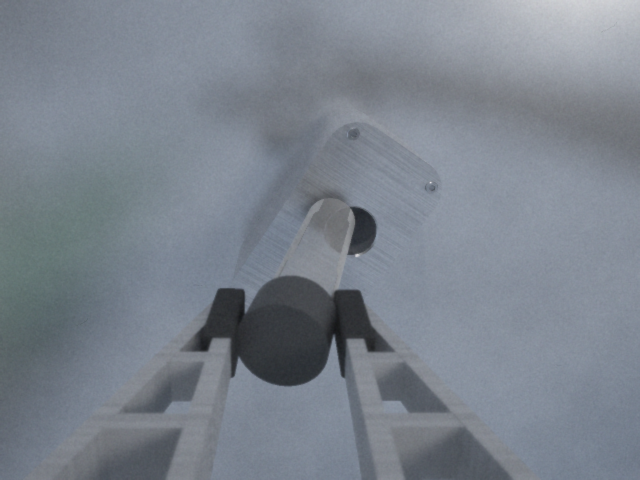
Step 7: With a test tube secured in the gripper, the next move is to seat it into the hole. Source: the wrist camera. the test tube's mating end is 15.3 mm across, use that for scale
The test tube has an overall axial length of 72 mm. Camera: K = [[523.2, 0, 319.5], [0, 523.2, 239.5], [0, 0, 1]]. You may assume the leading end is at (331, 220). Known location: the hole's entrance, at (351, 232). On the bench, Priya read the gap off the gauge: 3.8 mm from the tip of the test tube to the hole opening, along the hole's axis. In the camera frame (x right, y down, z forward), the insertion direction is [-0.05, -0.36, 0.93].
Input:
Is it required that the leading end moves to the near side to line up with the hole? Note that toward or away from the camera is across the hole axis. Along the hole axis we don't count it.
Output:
no
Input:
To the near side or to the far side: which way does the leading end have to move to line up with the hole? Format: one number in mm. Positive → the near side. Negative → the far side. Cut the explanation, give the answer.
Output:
-7.1
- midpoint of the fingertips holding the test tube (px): (289, 307)
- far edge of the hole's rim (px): (356, 255)
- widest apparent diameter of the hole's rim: 52 px
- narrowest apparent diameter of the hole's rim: 48 px
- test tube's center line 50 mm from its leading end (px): (302, 292)
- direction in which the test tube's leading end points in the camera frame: [0.15, -0.37, 0.92]
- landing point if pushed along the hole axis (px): (330, 216)
